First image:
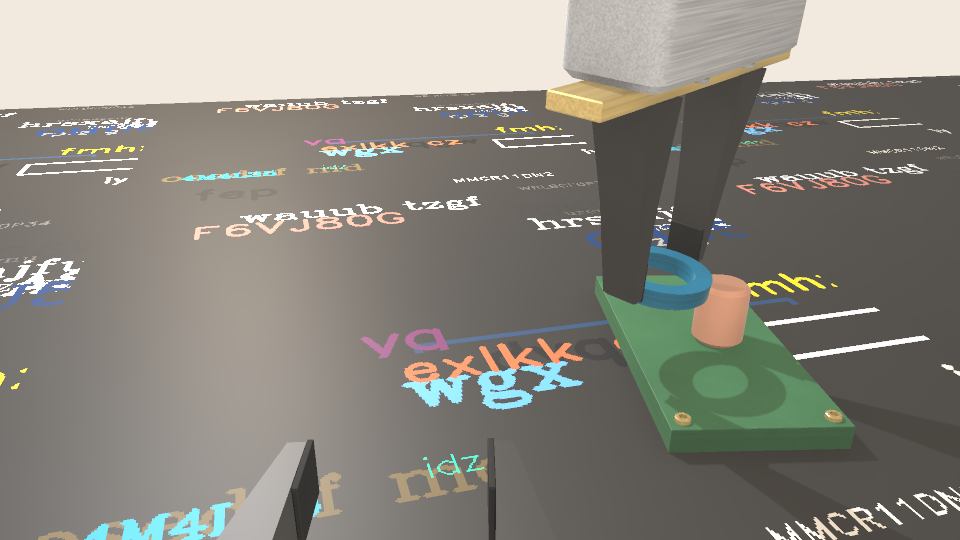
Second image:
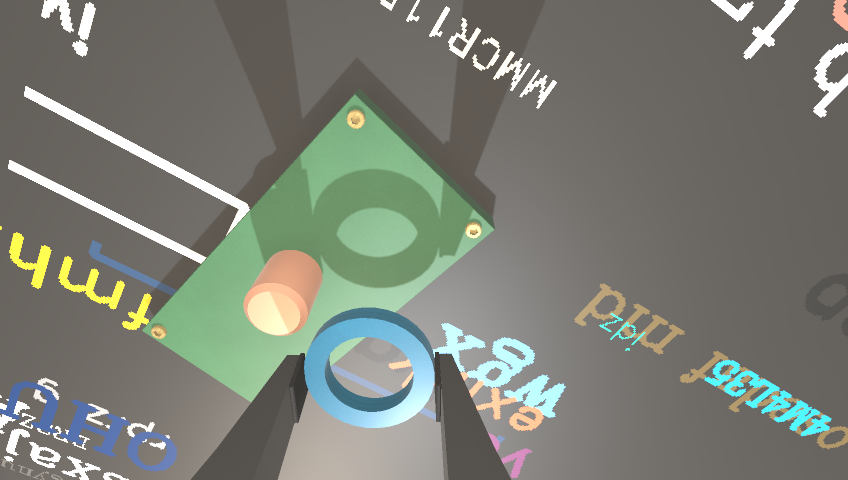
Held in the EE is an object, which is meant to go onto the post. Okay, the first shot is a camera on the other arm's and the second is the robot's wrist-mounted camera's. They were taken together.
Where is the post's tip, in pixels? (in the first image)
(725, 282)
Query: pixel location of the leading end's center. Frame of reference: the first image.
(655, 283)
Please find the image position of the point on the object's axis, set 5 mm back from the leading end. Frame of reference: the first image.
(657, 272)
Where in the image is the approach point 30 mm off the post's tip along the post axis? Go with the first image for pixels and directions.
(736, 214)
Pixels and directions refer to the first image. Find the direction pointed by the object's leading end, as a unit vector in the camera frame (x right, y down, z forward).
[-0.11, 0.88, 0.46]
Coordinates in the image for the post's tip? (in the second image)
(273, 313)
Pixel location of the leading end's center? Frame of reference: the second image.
(372, 362)
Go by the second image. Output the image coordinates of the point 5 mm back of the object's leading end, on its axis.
(369, 371)
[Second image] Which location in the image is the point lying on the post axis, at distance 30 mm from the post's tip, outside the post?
(240, 378)
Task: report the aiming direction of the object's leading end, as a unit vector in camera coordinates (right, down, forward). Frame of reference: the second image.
[0.04, -0.35, 0.93]
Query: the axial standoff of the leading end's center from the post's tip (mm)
5.2
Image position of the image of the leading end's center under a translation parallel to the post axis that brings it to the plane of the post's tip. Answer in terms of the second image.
(374, 352)
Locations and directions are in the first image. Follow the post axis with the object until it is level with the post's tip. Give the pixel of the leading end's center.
(653, 295)
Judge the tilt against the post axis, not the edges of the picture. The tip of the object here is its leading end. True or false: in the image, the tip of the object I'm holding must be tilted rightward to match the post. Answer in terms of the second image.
False
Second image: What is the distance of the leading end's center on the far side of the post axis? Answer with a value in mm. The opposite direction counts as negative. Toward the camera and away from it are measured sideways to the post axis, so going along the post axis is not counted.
3.2
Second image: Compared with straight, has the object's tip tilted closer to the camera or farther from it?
Farther from the camera.
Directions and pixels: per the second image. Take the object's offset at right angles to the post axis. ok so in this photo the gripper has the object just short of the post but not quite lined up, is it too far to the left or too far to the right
too far to the right
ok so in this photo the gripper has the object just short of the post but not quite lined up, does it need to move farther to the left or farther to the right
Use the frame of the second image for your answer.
farther to the left
